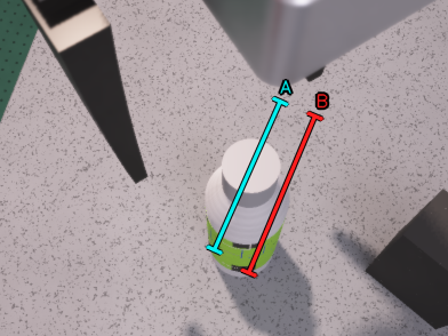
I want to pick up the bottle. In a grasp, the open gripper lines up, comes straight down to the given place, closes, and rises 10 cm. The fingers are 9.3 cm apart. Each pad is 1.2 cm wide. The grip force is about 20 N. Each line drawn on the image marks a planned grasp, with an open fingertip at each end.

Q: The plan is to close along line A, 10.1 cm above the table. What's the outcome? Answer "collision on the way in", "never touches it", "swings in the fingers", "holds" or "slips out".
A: holds
